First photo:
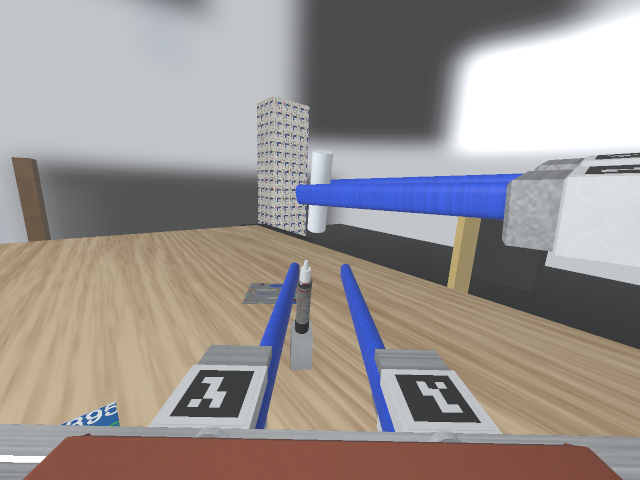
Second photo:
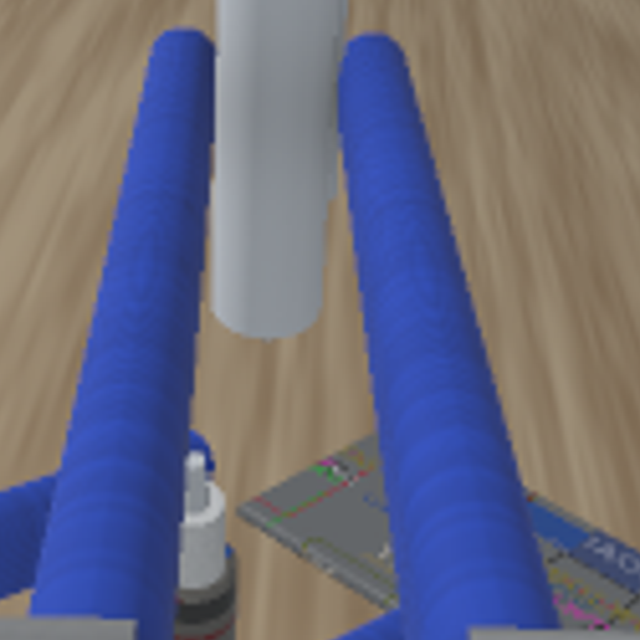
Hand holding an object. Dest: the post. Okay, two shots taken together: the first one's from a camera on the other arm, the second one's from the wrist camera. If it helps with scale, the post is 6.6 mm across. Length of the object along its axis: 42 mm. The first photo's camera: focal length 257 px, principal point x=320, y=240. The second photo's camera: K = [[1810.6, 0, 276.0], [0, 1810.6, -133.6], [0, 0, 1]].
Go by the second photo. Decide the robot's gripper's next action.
Move the object 6.3 mm left. Then slide it straight on.
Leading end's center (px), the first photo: x=316, y=229
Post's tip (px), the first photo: x=306, y=261
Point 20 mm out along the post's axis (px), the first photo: x=308, y=230
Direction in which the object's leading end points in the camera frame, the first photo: [-0.08, 0.86, 0.50]
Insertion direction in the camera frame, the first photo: [-0.08, 0.86, 0.50]
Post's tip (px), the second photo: x=194, y=460
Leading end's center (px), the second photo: x=266, y=303
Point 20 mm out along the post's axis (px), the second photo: x=196, y=295
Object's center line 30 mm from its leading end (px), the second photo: x=277, y=21
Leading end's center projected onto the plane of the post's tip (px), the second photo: x=260, y=459
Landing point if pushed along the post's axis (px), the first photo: x=314, y=257
